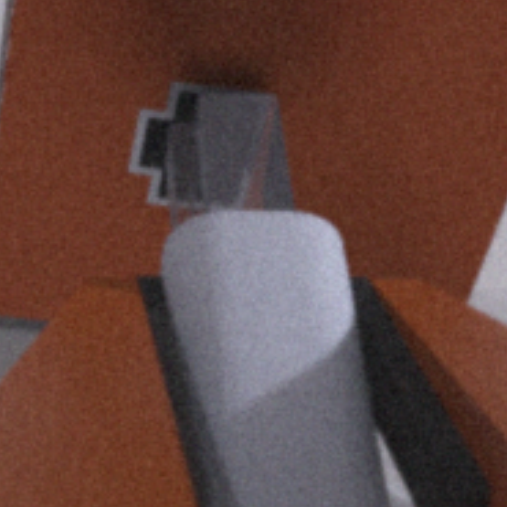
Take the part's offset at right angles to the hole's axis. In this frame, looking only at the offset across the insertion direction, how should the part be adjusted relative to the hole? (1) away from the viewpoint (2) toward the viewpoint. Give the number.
1
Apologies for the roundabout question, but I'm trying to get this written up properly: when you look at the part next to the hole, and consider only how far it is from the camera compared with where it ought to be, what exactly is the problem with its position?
It's too close to the camera
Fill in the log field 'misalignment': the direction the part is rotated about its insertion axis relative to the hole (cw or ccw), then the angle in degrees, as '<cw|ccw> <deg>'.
ccw 6
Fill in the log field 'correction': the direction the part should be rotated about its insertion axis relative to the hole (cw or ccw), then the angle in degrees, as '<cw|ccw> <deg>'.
cw 6
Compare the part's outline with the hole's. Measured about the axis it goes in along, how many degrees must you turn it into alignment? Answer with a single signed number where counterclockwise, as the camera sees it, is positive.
-6 degrees
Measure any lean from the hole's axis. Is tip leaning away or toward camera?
toward
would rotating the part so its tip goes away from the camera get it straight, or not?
yes
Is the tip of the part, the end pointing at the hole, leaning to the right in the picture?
No
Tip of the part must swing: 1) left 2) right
2
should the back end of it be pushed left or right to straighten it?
left
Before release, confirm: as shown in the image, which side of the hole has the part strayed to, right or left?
Right
